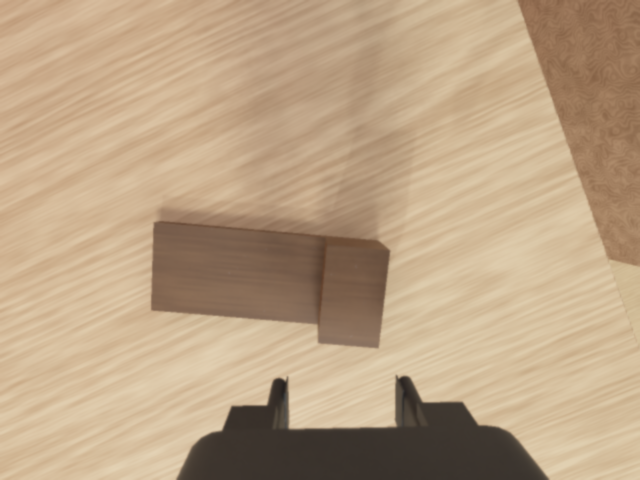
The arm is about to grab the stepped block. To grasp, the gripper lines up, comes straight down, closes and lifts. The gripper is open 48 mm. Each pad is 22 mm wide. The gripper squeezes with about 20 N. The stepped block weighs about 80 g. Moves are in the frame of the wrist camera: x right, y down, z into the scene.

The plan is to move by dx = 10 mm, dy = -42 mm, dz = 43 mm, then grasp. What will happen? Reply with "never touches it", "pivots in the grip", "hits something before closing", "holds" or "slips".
holds

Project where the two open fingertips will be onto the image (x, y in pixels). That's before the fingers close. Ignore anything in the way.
(313, 293) and (397, 291)

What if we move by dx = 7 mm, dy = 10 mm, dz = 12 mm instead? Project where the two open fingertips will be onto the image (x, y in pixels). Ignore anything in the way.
(304, 409) and (403, 407)

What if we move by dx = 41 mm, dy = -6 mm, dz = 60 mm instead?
(363, 347) and (442, 346)

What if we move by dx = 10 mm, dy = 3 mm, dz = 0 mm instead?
(312, 405) and (417, 403)

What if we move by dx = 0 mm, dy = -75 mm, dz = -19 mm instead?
(285, 231) and (404, 229)

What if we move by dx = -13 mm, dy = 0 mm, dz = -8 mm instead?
(258, 406) and (369, 404)

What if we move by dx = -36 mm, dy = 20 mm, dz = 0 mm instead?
(210, 444) and (316, 442)

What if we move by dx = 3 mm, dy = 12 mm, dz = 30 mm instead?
(299, 397) and (389, 396)
